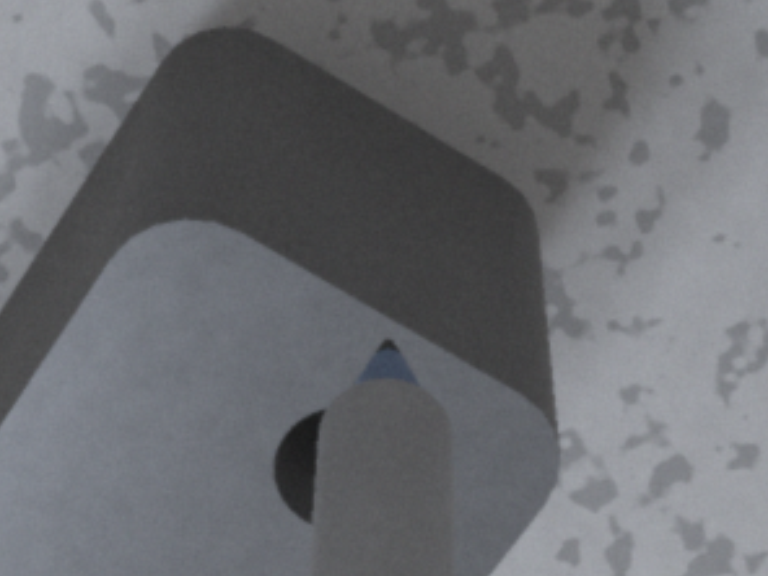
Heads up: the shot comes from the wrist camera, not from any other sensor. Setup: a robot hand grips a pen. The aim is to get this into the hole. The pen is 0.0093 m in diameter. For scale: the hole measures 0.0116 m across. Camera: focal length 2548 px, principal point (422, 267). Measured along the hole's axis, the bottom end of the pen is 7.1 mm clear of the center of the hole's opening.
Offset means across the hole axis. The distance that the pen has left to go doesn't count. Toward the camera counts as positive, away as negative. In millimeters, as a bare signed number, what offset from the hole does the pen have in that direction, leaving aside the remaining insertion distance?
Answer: 15.1
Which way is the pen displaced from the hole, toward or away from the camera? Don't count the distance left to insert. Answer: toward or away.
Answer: toward
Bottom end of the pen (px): (388, 344)
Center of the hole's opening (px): (346, 470)
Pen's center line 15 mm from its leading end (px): (385, 444)
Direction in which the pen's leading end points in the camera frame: [0.00, -0.43, 0.90]
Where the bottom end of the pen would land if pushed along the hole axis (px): (389, 301)
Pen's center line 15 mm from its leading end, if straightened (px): (385, 444)
